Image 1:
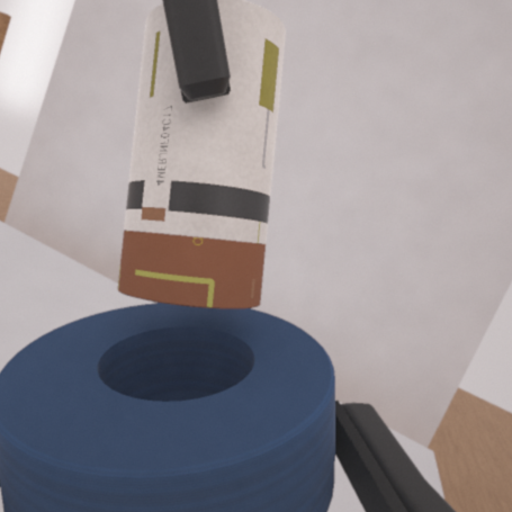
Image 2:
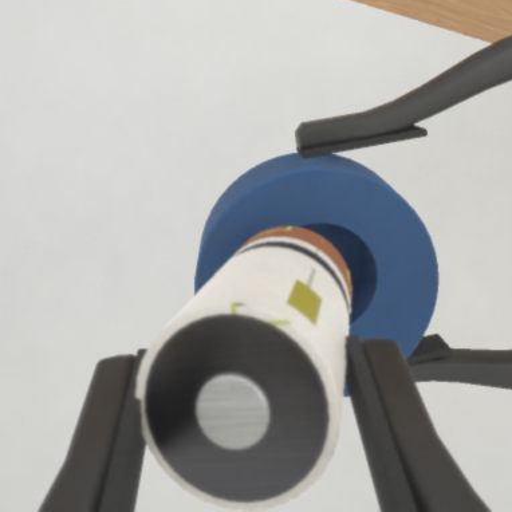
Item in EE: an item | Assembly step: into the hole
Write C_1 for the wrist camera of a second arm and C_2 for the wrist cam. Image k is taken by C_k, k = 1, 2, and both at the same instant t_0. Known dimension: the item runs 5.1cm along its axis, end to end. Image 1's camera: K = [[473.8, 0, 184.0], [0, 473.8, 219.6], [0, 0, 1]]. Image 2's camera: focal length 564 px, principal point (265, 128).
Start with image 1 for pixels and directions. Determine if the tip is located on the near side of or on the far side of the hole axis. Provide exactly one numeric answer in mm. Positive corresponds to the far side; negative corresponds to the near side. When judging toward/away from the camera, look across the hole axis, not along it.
+7.3
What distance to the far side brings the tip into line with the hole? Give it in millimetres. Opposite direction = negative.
-7.3
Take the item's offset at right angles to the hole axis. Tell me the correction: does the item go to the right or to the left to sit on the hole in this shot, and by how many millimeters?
To the left, 2.8 millimeters
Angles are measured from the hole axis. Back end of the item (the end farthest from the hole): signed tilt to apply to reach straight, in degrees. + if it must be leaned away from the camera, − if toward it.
-13°
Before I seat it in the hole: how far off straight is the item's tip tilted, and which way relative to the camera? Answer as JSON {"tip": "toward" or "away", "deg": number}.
{"tip": "toward", "deg": 13}
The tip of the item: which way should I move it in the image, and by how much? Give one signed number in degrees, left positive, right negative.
-9°
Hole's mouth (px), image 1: (176, 358)
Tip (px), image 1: (188, 297)
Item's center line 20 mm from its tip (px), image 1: (199, 189)
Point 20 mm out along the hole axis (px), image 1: (169, 243)
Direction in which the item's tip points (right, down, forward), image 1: [-0.10, 0.99, -0.04]
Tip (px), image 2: (289, 287)
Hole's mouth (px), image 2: (319, 279)
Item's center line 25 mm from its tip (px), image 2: (268, 332)
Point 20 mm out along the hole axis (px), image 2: (334, 323)
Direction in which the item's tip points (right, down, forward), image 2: [0.18, -0.02, 0.98]
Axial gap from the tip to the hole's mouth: 8.0 mm
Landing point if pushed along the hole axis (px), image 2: (286, 271)
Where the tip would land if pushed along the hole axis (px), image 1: (190, 339)
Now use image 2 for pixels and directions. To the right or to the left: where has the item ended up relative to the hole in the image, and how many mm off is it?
To the left, 6.7 mm
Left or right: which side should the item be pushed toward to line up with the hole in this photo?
right
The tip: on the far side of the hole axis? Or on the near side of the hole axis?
Near side
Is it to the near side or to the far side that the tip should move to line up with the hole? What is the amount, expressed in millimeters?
4.0 mm to the far side
